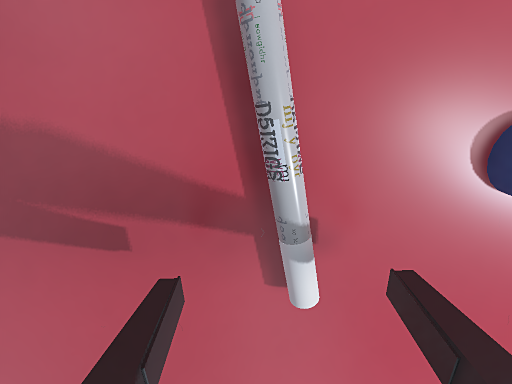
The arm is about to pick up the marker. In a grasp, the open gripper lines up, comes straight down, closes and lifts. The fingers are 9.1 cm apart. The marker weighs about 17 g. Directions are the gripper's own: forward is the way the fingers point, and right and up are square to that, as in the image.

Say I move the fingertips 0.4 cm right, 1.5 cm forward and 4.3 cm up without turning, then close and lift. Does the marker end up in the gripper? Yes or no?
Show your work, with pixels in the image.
Open fingertips: (186, 186) and (395, 178)
Their height above the table: 1.3 cm
Way in: clear.
The fingers overlap it by 0.3 cm from their tips.
They meet a corner or a slope.
That's too steep for friction to hold.
Answer: No
